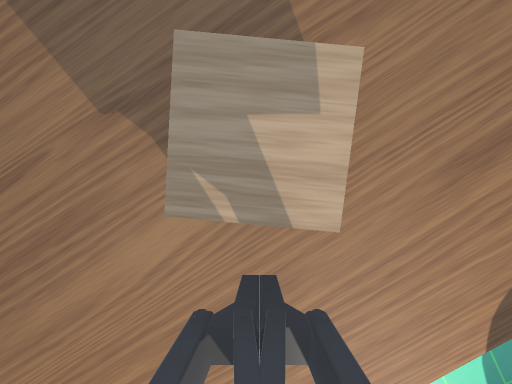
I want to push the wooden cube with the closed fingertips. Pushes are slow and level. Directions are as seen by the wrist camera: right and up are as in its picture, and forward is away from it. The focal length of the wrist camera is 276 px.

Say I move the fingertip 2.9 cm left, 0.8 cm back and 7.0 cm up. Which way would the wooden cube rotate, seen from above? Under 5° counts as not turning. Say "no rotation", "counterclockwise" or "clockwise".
clockwise

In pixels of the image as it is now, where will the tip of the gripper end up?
(194, 138)

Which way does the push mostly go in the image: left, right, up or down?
up

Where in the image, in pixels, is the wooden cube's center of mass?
(259, 140)
